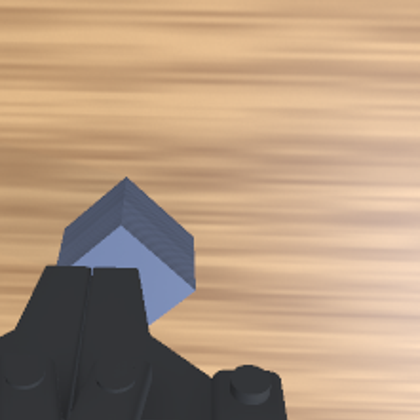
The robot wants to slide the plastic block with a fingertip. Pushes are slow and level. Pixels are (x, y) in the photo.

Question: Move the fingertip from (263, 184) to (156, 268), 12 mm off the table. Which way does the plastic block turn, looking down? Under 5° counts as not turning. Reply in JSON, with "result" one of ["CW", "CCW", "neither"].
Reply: {"result": "CW"}
